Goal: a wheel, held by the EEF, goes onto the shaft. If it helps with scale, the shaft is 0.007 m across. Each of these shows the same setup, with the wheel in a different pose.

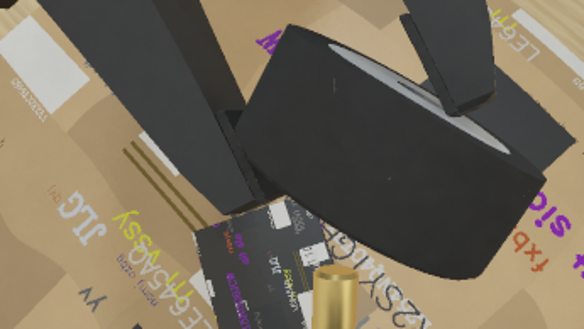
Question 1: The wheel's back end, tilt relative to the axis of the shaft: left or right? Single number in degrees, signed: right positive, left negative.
27
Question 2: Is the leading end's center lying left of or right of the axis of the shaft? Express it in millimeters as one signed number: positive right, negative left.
3
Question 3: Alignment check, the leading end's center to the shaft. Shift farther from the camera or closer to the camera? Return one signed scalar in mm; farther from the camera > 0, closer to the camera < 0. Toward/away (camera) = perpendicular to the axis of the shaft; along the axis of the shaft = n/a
-2
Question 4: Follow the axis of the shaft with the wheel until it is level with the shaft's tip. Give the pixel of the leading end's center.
(358, 268)

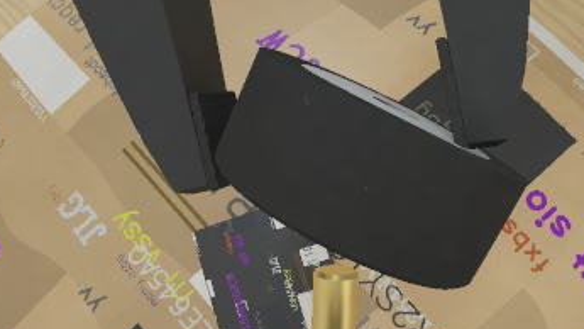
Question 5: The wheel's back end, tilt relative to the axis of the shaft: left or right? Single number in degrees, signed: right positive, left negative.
23
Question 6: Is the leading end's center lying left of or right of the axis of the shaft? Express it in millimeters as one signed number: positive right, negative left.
1
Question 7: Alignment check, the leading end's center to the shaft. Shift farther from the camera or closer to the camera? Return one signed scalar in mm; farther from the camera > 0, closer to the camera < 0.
-1
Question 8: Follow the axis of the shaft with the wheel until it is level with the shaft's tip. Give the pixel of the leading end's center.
(343, 268)

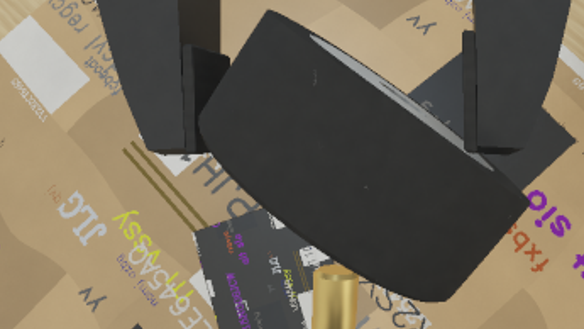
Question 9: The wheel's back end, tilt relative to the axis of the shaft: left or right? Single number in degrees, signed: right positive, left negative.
33
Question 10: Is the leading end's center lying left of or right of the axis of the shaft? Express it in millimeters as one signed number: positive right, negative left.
-1
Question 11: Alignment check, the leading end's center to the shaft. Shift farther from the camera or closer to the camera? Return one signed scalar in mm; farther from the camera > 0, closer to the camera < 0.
6
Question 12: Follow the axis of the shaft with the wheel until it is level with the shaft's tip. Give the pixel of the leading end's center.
(326, 280)

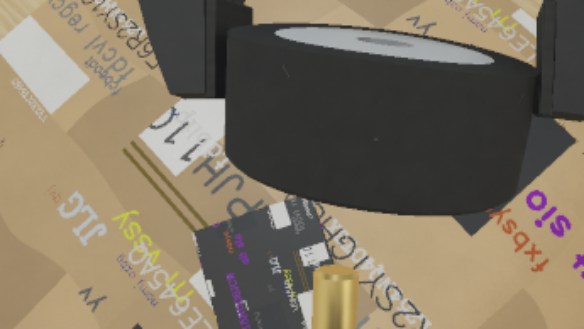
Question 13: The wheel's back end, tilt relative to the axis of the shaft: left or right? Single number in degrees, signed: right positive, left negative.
4
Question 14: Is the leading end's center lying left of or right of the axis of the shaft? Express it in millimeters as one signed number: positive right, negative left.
5
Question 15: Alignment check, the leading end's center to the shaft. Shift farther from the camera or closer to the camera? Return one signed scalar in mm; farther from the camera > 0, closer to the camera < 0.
0
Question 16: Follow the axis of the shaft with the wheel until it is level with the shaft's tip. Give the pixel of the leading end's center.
(366, 272)
